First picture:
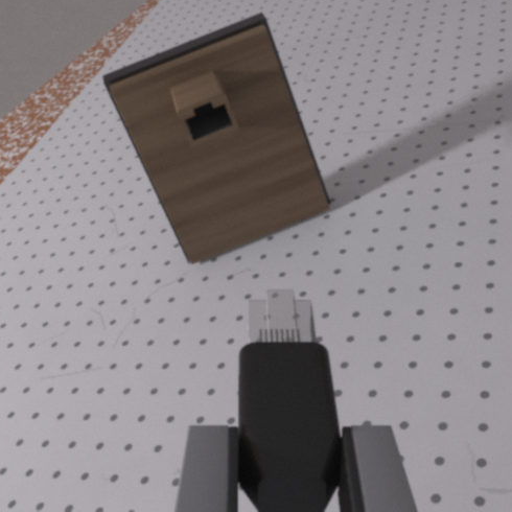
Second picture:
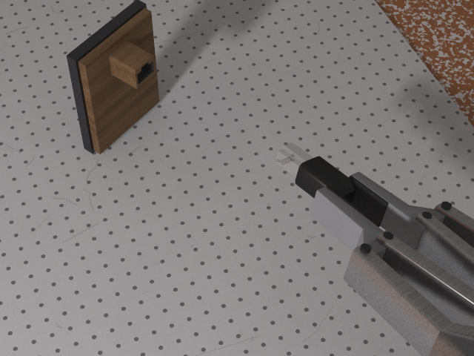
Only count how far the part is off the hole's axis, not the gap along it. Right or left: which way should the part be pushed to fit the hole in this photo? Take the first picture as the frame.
It should be pushed to the left.
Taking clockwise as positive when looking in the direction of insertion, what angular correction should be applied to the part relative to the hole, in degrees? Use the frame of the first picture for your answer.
-19°
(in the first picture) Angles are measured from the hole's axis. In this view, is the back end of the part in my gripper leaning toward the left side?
Yes
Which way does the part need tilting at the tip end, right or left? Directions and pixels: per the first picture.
Left
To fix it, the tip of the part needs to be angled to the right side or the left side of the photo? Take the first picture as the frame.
It needs to be angled to the left side.
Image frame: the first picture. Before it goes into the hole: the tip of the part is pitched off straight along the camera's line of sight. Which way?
Away from the lens
